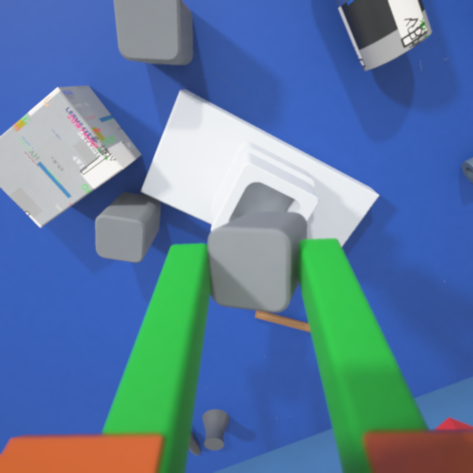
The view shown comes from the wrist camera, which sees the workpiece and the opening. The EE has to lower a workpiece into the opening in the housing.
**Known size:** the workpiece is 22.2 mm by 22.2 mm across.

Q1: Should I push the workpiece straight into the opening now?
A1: No. Swing the workpiece's back end 15° to the right and 17° away from the viewer, pivoting on its leading end. Roll it 30° clockwise, as seen from its back end. Move the workpiece 2.4 mm to the left and 4.0 mm toward the viewer. Then push it straight in.
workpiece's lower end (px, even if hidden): (274, 242)
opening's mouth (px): (263, 216)
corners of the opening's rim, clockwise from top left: (251, 177), (305, 204), (275, 252), (223, 228)
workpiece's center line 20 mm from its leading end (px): (260, 257)
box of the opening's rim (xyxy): [223, 177, 305, 252]
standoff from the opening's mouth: 15.4 mm
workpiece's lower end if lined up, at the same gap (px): (266, 233)
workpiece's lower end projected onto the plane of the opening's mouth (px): (271, 225)
